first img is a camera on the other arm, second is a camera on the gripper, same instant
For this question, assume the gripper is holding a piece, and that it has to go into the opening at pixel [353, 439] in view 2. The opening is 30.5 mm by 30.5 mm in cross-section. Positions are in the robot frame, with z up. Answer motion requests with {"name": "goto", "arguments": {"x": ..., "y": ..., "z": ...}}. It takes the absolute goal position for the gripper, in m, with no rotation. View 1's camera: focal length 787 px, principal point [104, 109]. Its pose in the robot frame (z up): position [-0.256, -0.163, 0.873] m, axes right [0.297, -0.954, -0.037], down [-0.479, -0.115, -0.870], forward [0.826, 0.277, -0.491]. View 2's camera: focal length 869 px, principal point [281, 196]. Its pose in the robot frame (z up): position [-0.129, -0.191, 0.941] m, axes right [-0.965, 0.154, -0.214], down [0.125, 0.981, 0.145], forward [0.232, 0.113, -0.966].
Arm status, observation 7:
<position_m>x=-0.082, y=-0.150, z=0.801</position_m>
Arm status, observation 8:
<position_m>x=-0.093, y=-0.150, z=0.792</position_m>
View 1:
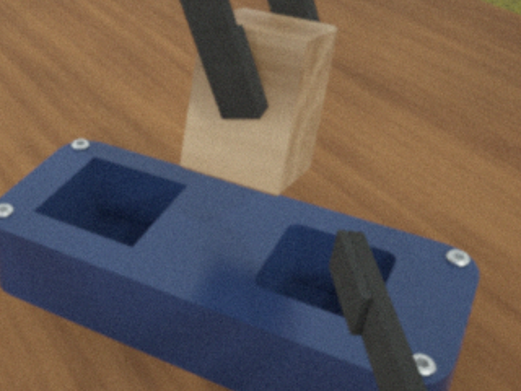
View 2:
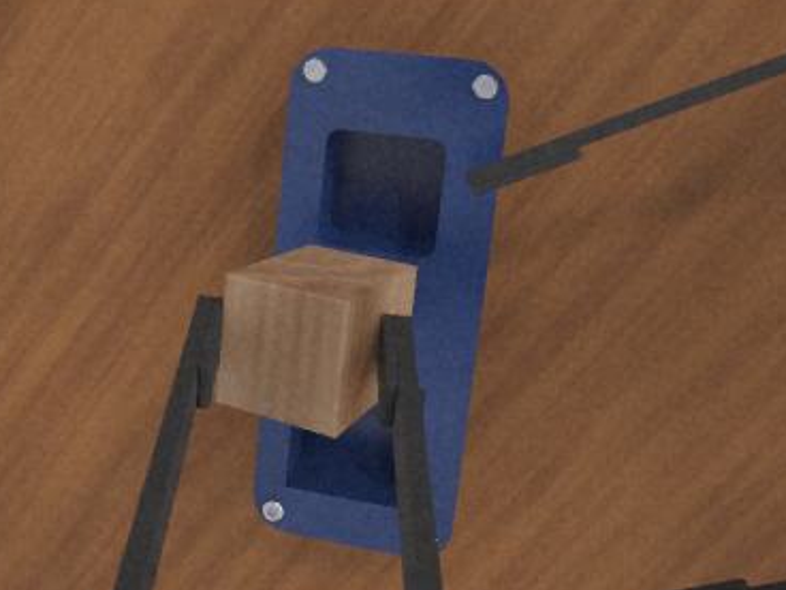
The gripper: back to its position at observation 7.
{"name": "goto", "arguments": {"x": -0.082, "y": -0.150, "z": 0.801}}
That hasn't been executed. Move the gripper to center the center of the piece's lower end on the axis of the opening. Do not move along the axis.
{"name": "goto", "arguments": {"x": -0.084, "y": -0.113, "z": 0.792}}
